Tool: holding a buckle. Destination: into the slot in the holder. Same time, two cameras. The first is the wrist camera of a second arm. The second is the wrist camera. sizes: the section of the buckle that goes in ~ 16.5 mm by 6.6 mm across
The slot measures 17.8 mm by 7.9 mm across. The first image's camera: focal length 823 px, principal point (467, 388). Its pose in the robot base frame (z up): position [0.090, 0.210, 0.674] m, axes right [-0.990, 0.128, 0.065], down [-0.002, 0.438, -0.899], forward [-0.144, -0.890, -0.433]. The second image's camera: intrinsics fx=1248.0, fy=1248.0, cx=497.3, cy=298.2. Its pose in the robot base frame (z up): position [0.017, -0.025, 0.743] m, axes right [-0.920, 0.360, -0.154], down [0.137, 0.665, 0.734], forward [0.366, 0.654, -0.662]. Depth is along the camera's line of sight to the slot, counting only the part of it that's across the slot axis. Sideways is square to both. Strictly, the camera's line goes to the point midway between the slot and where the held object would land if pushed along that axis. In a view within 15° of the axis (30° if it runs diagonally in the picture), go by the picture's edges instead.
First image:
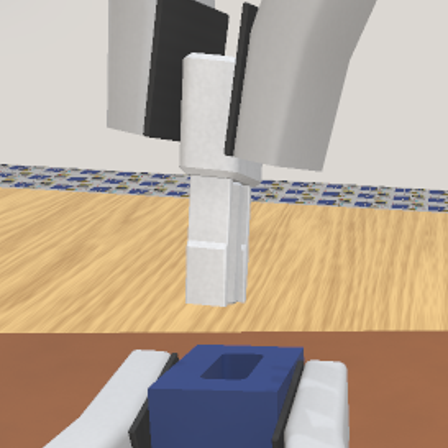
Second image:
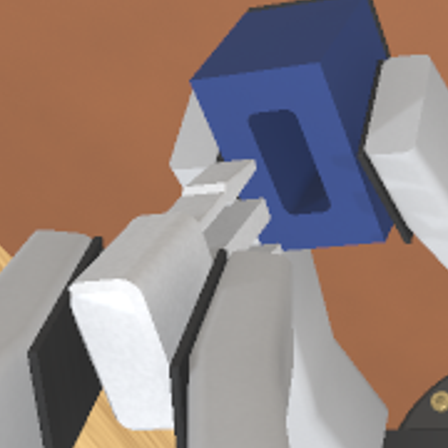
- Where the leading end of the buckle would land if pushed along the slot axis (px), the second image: (275, 165)
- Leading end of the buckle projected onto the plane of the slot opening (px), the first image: (219, 365)
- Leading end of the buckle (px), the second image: (247, 209)
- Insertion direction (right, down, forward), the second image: [0.21, -0.62, 0.76]
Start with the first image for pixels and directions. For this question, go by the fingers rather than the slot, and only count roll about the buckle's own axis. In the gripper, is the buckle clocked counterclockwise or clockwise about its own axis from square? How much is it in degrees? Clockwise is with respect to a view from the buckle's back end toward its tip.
17° counterclockwise
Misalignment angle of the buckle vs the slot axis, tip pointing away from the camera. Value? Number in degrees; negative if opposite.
-6
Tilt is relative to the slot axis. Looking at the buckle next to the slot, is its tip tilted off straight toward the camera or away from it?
Its tip is tilted off toward the camera.
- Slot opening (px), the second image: (290, 163)
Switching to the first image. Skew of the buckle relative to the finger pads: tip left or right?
Right
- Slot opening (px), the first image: (233, 365)
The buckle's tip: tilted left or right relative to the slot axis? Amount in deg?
5° left
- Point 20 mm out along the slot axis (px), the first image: (229, 254)
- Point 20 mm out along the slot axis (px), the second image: (240, 242)
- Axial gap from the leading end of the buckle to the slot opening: 11.4 mm
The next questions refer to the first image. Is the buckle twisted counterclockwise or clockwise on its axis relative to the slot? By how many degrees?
2° clockwise
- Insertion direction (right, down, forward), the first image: [-0.04, 0.96, 0.28]
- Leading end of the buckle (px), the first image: (216, 302)
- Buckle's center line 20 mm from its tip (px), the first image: (222, 186)
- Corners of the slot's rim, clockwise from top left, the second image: (244, 114), (293, 108), (333, 211), (286, 215)
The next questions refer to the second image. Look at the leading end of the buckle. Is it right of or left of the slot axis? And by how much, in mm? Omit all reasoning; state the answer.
1.7 mm left
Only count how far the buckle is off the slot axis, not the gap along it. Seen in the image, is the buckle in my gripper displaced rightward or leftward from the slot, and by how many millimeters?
Leftward, 1.7 mm
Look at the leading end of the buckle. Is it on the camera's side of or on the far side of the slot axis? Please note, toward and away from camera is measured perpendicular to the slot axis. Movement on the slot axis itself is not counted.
Far side
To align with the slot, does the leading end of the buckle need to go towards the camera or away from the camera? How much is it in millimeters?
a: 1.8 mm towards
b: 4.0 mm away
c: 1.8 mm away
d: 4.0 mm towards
a
